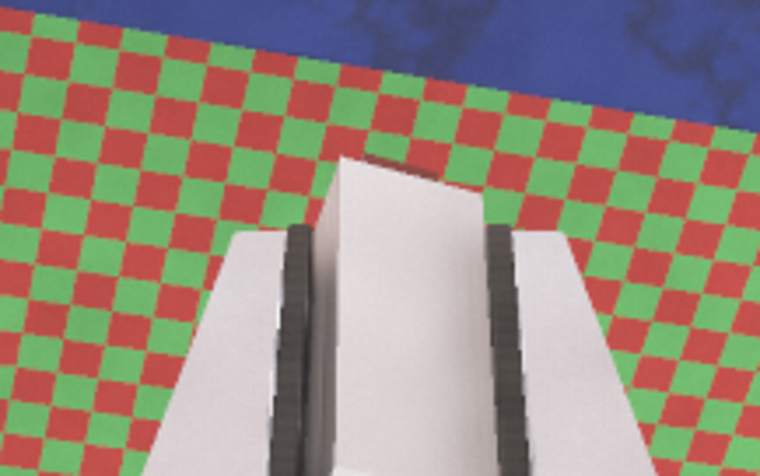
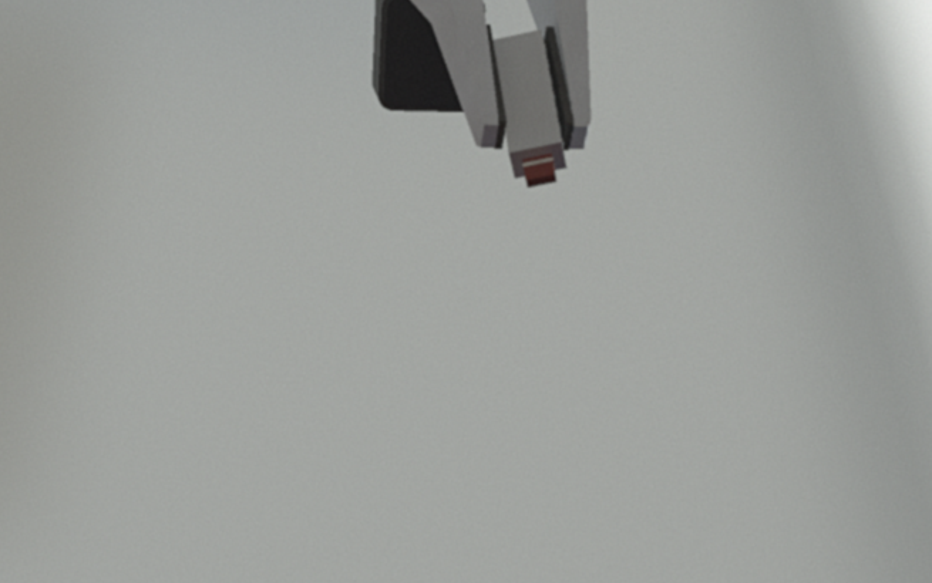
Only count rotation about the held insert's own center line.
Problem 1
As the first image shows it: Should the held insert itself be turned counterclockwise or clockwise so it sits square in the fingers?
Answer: counterclockwise
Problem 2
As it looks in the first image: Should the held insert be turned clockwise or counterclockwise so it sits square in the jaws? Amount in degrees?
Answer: counterclockwise, 18 degrees
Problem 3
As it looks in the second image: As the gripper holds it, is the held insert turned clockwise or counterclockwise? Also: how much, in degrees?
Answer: counterclockwise, 18 degrees
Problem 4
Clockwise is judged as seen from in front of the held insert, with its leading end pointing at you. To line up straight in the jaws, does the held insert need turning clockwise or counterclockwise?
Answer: clockwise
